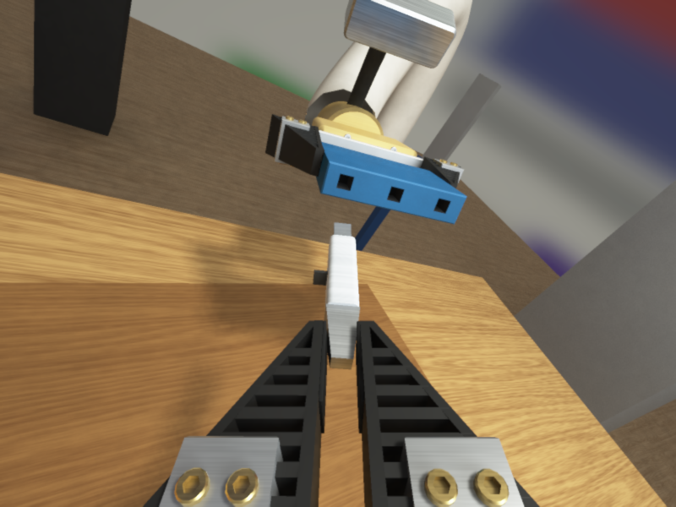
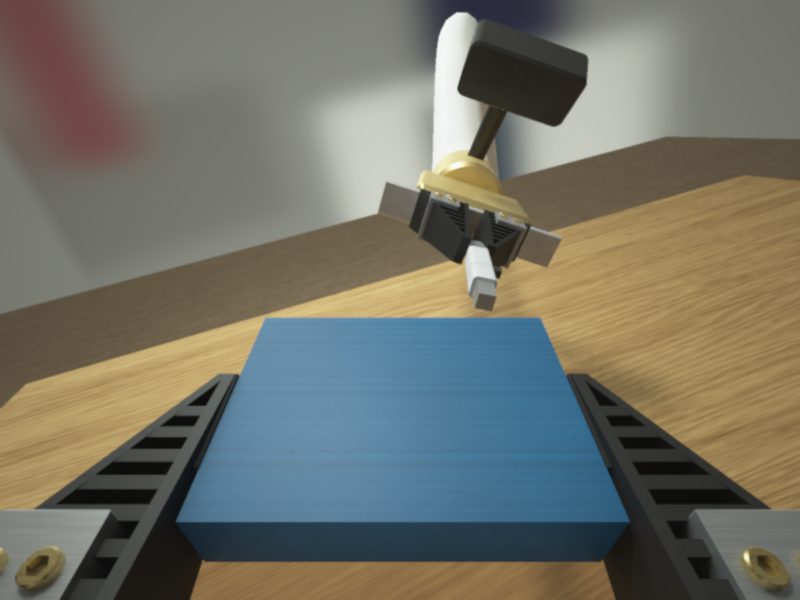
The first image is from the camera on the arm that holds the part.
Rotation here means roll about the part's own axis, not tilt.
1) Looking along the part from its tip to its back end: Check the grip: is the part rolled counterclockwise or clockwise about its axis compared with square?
Counterclockwise
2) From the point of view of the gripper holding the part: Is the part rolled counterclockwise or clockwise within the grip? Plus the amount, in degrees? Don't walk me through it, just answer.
7° clockwise
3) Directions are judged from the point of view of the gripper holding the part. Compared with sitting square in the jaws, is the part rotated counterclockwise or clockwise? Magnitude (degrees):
7° clockwise
